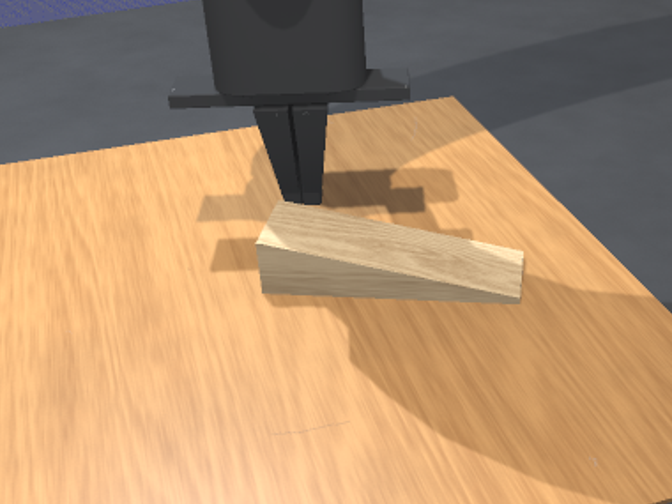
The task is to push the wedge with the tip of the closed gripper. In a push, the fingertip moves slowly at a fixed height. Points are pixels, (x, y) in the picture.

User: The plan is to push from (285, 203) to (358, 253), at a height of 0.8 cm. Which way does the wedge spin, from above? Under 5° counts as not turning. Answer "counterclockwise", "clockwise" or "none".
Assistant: counterclockwise
